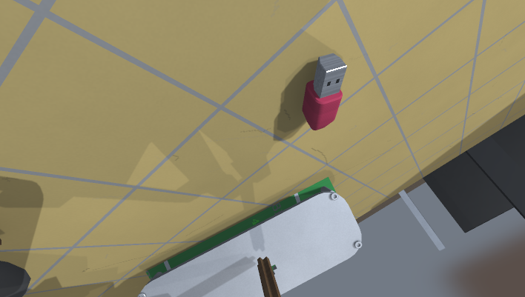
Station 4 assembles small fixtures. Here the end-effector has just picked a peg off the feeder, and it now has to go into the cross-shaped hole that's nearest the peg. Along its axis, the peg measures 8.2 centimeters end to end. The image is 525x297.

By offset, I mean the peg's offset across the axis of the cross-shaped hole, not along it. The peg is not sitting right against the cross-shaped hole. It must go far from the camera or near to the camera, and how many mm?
Far from the camera, by 8.8 mm.
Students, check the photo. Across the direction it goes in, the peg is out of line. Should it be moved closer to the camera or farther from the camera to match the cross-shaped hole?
Farther
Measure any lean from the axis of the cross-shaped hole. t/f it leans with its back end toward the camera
false
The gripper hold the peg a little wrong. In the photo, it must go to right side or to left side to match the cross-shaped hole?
Right side
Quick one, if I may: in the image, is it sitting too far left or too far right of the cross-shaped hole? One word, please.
left
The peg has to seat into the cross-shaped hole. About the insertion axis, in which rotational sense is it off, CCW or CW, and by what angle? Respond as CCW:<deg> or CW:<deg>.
CCW:19
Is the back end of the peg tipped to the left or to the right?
right
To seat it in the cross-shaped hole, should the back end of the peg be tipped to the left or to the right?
left
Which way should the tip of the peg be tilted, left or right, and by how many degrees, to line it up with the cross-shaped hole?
Right, 7 degrees
